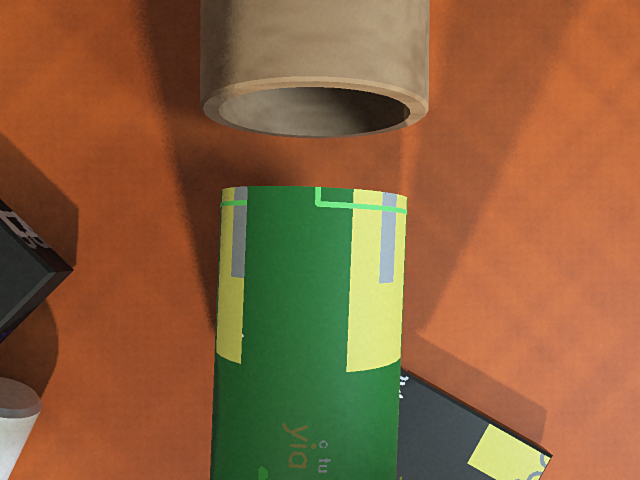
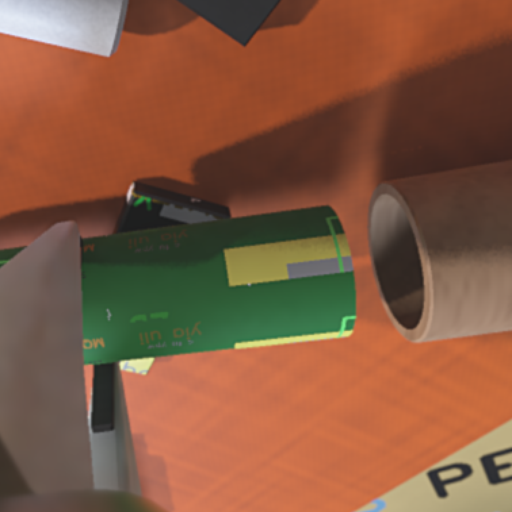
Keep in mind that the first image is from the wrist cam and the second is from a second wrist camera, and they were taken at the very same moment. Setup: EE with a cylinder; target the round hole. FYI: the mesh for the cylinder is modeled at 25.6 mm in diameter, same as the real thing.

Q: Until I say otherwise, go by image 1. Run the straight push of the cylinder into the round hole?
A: Yes. It's lined up and straight, so push it straight in.
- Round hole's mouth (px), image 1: [314, 116]
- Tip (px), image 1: [314, 195]
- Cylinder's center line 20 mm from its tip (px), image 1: [308, 339]
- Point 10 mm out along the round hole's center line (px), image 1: [314, 187]
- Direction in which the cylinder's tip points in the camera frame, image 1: [0.04, -1.00, -0.01]
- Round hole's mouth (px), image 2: [394, 261]
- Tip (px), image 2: [334, 270]
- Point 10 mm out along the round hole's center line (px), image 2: [340, 269]
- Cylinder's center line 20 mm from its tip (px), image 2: [230, 282]
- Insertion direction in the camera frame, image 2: [0.98, -0.16, -0.13]
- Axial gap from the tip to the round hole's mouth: 11.1 mm
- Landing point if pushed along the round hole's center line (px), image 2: [394, 261]
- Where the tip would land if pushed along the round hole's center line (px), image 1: [315, 116]
